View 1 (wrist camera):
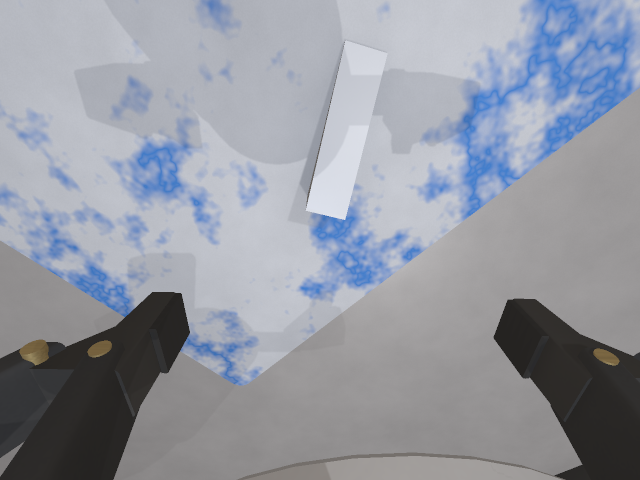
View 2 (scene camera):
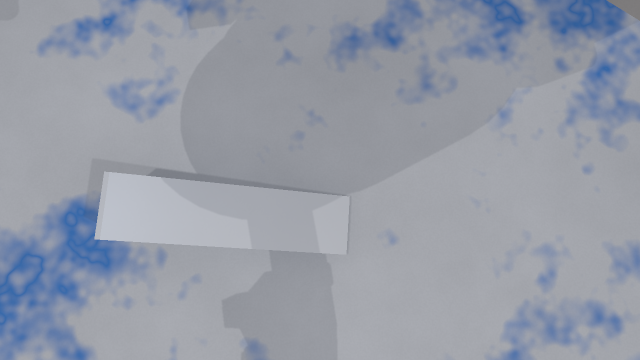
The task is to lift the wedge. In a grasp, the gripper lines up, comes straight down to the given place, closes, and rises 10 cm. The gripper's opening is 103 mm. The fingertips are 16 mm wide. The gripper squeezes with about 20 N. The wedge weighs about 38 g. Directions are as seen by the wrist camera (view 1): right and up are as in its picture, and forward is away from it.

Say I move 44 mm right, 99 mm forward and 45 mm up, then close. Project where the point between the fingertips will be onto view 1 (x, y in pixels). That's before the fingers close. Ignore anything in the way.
[398, 209]

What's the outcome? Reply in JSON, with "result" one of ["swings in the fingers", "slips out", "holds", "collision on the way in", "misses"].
{"result": "collision on the way in"}

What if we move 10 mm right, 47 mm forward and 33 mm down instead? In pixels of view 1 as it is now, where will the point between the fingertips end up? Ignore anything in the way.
[356, 359]

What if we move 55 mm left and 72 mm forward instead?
[238, 283]

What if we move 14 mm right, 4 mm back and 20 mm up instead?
[389, 255]

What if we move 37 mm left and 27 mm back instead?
[197, 344]
